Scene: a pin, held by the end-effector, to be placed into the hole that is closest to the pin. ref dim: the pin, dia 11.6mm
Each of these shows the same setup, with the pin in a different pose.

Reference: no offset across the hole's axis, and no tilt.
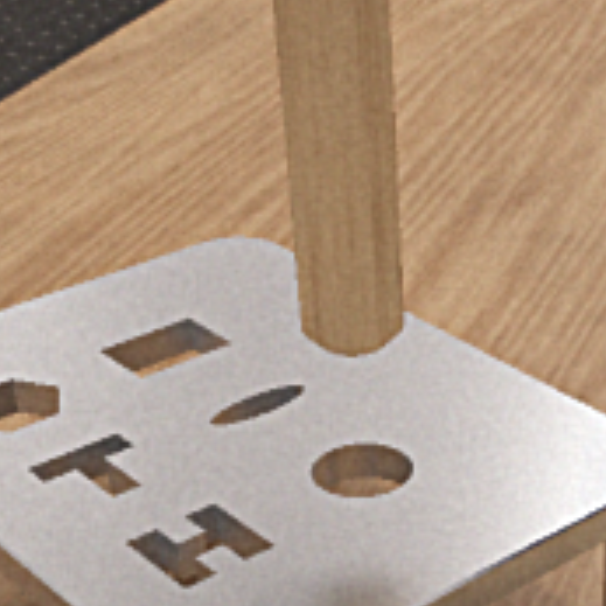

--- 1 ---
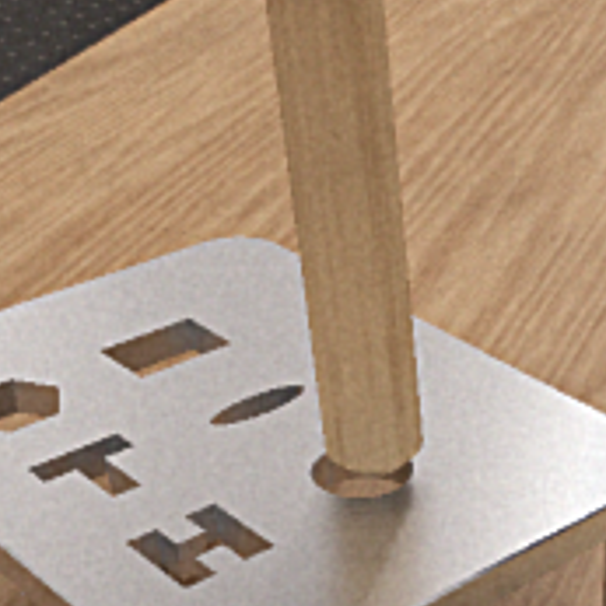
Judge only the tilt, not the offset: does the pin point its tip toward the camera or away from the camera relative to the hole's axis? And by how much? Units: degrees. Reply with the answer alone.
1° away
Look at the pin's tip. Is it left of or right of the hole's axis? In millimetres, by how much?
1.7 mm right
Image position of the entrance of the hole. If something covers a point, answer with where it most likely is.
(362, 469)
